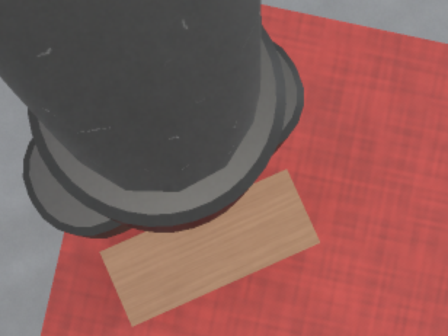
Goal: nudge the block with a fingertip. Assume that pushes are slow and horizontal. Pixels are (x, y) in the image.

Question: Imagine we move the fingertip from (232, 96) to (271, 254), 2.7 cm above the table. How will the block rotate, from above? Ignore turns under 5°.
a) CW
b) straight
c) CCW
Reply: a
